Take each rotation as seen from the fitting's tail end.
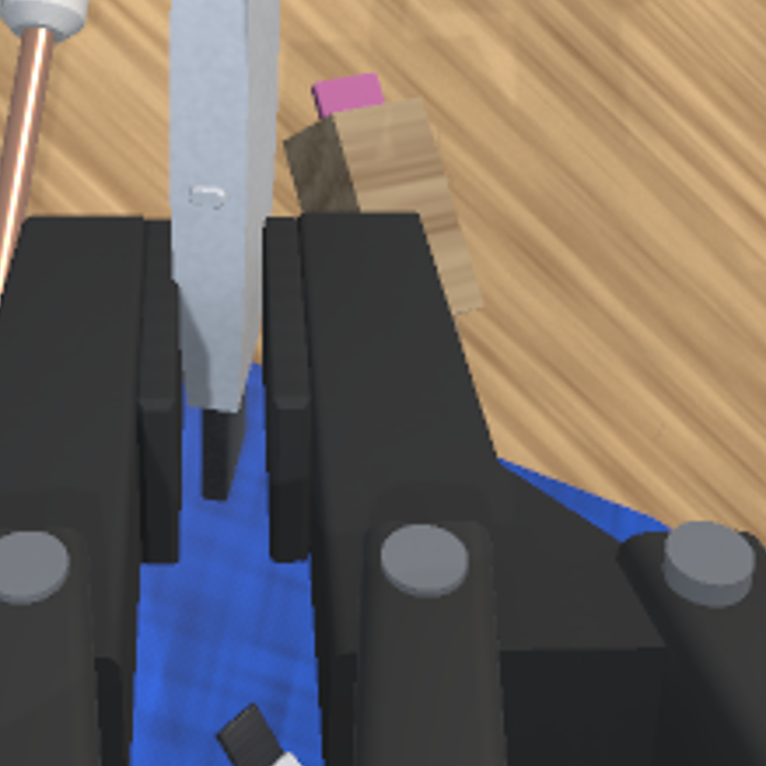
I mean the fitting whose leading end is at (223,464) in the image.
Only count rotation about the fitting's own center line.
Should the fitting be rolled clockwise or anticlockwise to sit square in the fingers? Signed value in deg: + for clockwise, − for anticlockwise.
-11
